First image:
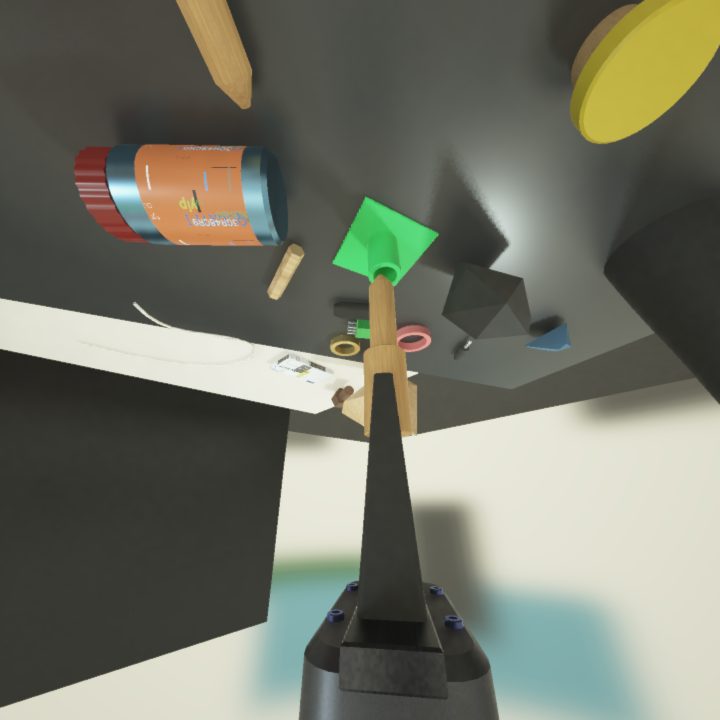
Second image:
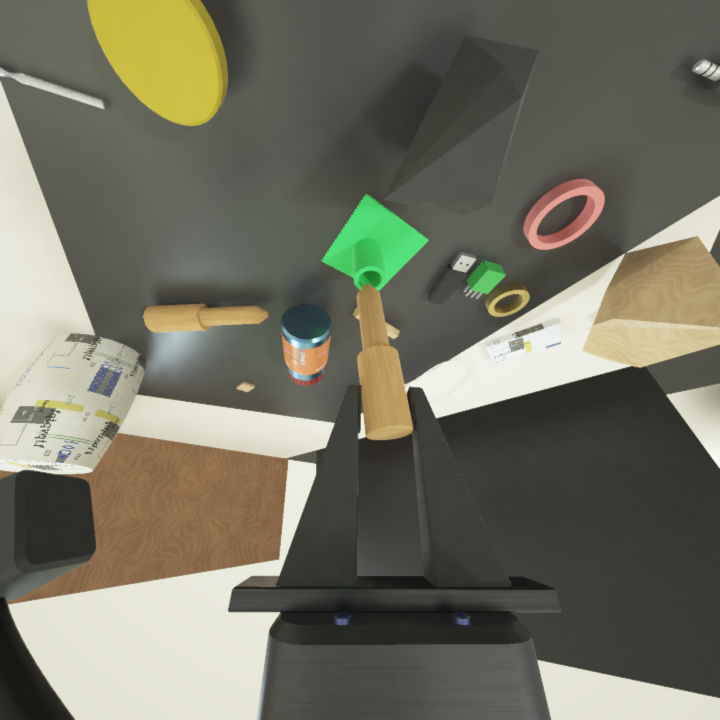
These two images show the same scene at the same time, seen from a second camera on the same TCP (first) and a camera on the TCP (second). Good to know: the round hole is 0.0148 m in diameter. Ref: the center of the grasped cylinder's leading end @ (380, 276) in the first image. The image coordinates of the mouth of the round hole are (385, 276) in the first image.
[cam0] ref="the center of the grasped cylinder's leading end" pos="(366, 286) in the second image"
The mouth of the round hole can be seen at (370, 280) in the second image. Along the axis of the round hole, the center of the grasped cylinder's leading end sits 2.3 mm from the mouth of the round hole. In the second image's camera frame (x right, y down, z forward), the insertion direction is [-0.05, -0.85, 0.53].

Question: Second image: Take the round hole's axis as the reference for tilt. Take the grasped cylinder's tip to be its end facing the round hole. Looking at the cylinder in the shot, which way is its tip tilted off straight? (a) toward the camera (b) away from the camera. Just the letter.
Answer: a
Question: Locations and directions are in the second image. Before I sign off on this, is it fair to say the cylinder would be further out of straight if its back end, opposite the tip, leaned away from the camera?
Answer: Yes
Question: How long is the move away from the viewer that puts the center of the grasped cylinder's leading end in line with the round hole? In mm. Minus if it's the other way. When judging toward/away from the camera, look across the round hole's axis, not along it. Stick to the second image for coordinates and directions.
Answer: -2.4
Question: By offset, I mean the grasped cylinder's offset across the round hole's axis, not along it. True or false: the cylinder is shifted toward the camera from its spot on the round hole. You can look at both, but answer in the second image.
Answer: False
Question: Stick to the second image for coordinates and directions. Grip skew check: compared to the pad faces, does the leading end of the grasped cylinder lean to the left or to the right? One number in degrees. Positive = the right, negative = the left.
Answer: -6.1
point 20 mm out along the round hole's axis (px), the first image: (387, 301)
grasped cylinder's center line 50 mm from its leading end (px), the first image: (384, 350)
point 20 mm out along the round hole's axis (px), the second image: (372, 303)
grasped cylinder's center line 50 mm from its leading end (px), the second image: (377, 353)
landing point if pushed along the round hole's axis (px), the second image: (366, 283)
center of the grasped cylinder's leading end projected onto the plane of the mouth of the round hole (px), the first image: (380, 274)
